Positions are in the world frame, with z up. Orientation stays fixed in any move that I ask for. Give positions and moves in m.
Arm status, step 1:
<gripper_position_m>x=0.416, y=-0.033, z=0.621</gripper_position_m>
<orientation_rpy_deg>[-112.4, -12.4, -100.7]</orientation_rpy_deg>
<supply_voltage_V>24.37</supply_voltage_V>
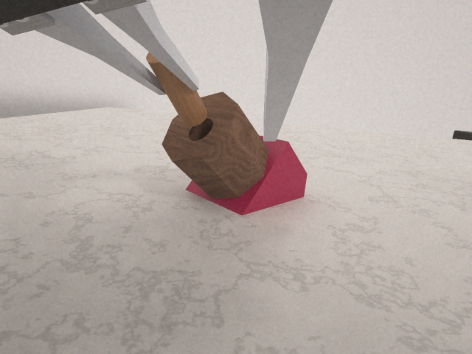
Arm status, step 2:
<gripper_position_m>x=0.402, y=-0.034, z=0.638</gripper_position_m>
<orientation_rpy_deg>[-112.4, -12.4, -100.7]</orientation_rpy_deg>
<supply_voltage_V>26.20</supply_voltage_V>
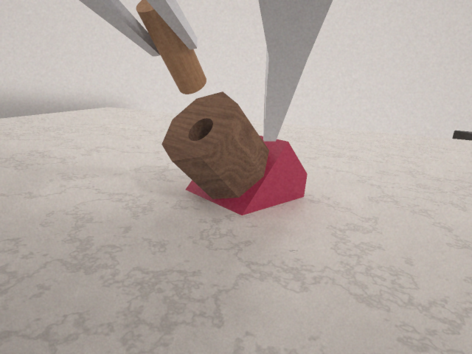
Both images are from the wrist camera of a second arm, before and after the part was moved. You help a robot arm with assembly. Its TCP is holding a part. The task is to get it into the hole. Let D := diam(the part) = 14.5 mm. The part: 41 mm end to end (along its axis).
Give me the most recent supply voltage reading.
26.20 V

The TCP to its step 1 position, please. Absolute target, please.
x=0.416, y=-0.033, z=0.621
